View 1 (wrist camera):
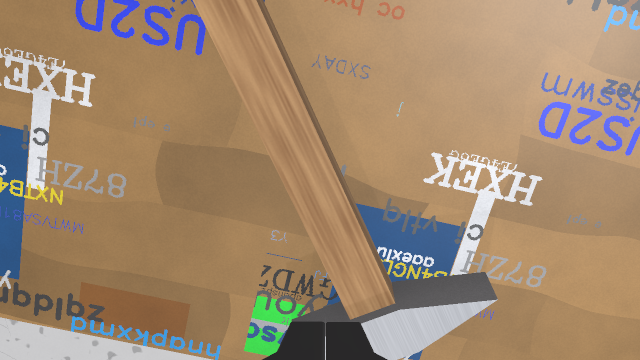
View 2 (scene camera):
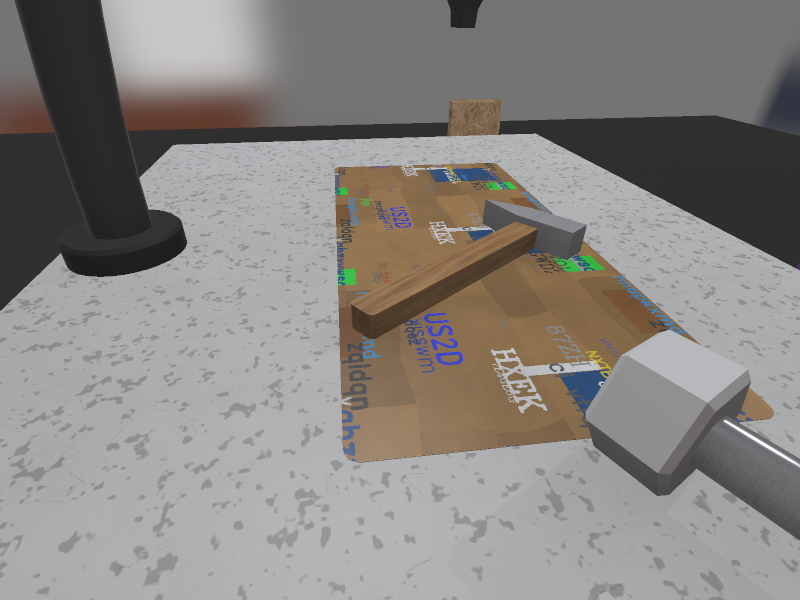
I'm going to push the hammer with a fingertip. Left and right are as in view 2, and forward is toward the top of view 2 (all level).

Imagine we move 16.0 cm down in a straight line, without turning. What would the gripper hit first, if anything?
The hammer
